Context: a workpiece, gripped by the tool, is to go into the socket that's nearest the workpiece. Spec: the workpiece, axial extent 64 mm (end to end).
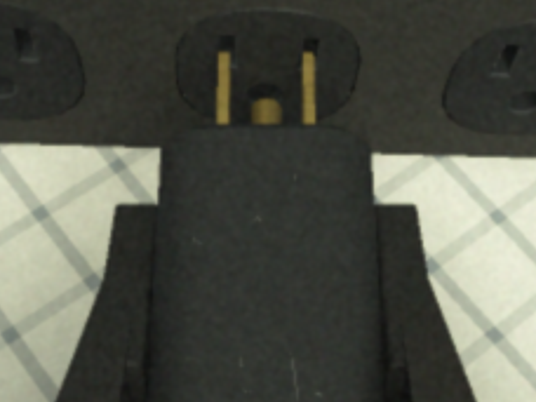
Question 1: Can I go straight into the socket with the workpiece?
No. Twist the workpiece 3° clockwise, as seen from its rear end. Then slide it straight in.

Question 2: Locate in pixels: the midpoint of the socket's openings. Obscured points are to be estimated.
(266, 73)

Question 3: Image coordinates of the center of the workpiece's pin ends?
(266, 83)

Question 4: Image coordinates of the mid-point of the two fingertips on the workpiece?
(266, 240)

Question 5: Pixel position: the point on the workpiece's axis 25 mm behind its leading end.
(266, 224)

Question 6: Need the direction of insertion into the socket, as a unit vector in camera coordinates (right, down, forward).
[0.00, -0.92, 0.40]

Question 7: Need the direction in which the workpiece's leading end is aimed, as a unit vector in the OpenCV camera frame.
[0.00, -0.92, 0.40]

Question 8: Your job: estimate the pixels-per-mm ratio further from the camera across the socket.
3.8

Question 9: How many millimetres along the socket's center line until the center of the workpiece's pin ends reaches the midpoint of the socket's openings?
2.0 mm

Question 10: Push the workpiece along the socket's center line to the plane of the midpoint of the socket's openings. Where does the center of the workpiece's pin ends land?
(266, 73)
